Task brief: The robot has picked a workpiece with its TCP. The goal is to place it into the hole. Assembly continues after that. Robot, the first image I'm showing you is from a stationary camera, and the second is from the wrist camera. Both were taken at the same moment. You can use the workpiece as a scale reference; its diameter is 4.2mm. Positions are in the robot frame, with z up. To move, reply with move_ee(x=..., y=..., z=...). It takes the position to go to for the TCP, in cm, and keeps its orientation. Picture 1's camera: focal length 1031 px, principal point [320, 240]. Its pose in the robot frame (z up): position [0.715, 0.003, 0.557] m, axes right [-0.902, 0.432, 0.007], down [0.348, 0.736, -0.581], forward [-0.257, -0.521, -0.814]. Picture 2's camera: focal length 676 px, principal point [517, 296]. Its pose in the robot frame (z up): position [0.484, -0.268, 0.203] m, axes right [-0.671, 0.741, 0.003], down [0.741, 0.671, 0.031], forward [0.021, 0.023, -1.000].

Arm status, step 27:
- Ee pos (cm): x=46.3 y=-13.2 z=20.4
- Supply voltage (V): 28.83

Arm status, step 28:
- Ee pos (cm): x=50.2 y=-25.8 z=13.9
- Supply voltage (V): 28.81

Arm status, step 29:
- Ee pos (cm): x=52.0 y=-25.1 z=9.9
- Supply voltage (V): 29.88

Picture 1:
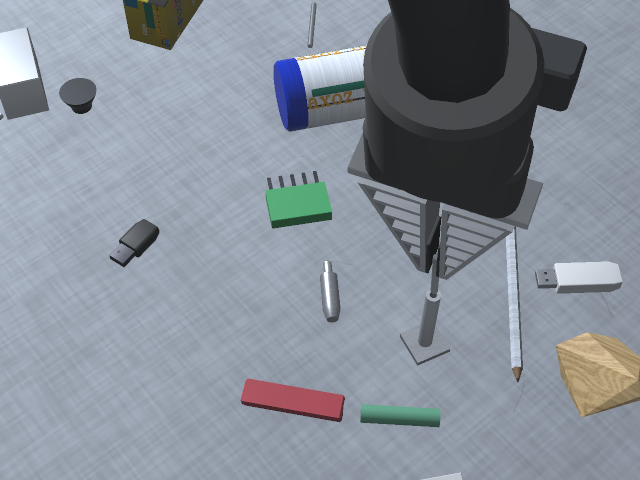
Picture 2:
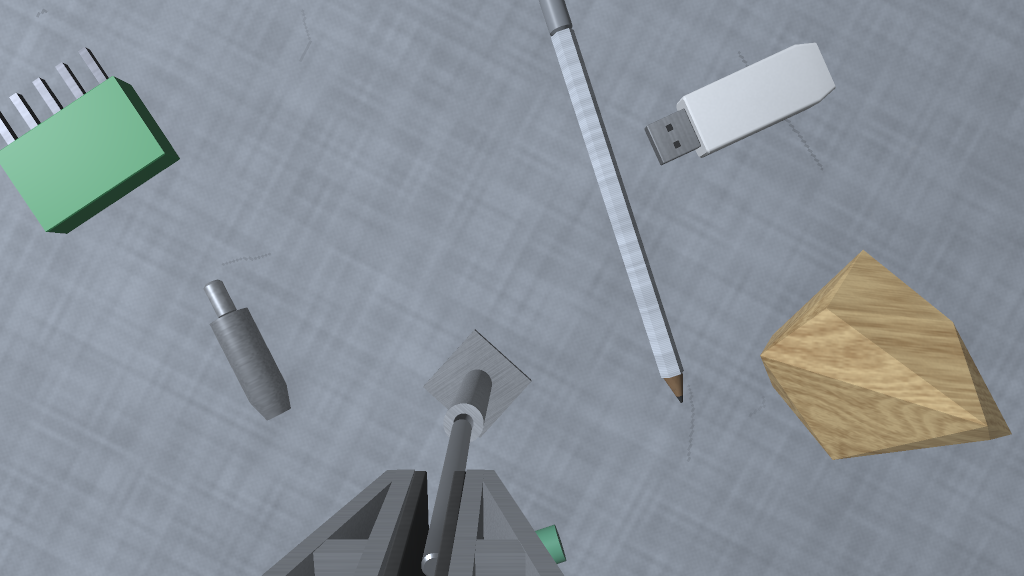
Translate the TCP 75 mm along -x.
move_ee(x=44.5, y=-25.1, z=9.9)

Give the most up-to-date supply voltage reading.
29.88 V

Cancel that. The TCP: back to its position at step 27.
move_ee(x=46.3, y=-13.2, z=20.4)
